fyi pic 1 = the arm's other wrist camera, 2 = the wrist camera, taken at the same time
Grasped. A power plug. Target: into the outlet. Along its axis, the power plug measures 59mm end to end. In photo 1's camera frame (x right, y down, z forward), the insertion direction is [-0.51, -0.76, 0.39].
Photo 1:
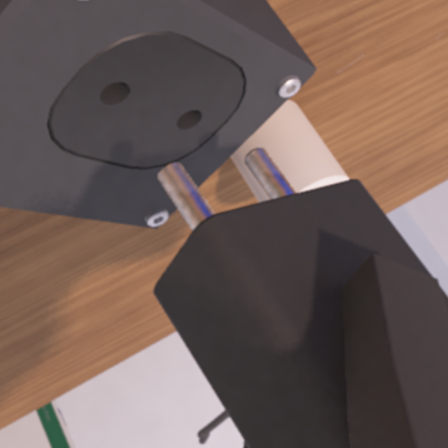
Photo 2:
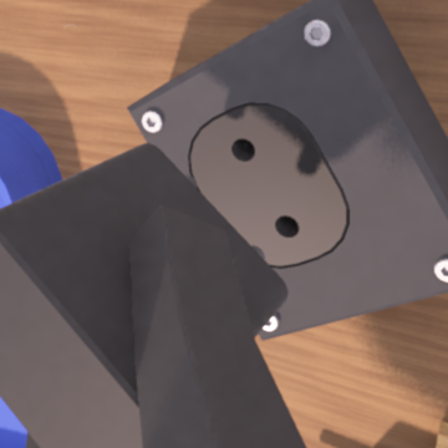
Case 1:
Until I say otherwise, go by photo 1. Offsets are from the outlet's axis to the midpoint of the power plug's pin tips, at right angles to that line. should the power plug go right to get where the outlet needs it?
no
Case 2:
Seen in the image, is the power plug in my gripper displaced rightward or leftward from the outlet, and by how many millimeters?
Rightward, 3.9 mm
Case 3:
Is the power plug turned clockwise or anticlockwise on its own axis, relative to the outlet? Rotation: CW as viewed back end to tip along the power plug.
Anticlockwise
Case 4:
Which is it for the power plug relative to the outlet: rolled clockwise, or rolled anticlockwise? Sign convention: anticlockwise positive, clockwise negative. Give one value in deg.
20
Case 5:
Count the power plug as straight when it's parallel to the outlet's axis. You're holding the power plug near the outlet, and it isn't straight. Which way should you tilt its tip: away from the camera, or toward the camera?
away
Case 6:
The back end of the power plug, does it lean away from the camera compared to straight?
Yes
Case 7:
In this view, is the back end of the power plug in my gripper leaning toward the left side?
No
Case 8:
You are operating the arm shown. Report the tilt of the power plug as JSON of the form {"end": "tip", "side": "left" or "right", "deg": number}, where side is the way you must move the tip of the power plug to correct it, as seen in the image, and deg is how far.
{"end": "tip", "side": "right", "deg": 3}
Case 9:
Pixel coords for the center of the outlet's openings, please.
[154, 107]
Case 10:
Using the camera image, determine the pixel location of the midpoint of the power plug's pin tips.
[213, 161]
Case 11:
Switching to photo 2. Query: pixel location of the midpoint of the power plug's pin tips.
[221, 219]
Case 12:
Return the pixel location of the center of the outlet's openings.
[265, 188]
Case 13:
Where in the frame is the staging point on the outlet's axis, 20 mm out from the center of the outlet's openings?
[232, 229]
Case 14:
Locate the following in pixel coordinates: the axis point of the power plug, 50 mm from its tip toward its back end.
[73, 330]
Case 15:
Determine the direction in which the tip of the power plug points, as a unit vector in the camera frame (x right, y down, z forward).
[0.54, -0.25, 0.81]
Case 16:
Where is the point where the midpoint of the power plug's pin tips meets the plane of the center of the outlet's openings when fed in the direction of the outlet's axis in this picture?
[247, 188]
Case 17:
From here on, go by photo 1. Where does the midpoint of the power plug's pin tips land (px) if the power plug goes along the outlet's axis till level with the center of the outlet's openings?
[173, 95]
